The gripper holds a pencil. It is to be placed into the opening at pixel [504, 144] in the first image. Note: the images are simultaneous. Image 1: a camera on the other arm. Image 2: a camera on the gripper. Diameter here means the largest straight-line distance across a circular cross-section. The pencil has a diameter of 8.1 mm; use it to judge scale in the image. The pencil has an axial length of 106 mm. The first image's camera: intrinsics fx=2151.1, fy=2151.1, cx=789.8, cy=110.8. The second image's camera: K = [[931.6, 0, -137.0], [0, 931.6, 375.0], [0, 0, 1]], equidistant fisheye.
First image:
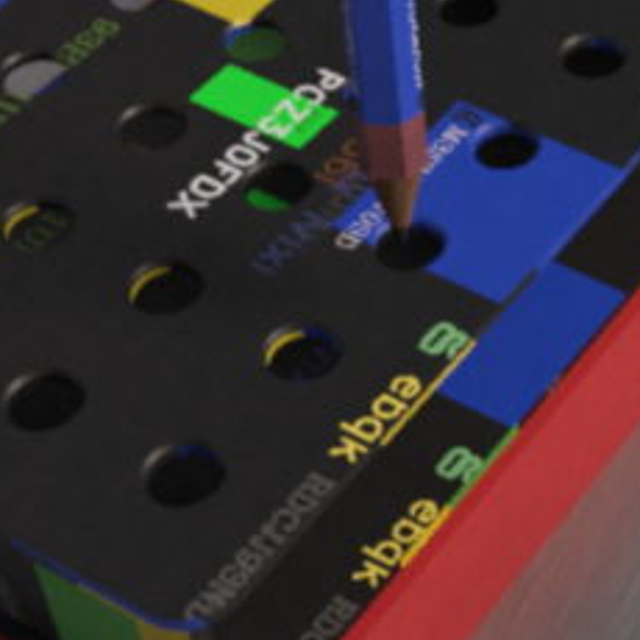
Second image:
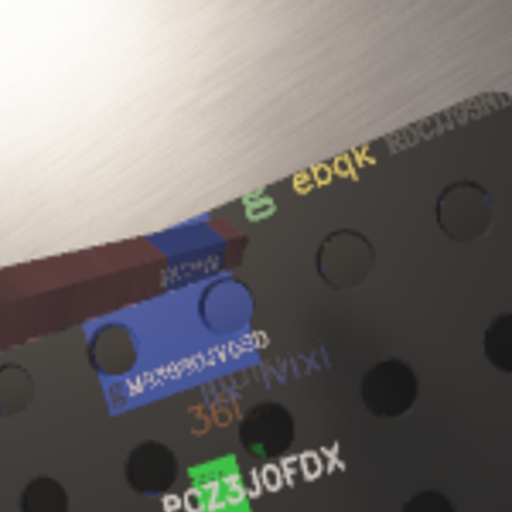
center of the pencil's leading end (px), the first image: (401, 242)
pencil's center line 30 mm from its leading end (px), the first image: (378, 14)
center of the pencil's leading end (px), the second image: (245, 239)
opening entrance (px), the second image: (113, 350)
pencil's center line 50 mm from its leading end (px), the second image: (82, 286)
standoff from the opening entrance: 11.5 mm
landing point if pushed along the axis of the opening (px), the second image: (260, 247)
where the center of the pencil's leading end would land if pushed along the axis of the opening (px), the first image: (410, 307)

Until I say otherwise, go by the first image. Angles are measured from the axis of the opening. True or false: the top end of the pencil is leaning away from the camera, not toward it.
True

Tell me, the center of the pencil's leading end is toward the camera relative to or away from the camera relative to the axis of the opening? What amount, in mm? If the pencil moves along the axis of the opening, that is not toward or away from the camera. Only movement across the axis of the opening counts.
toward, 27.3 mm

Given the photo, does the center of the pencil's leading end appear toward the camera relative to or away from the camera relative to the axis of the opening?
toward
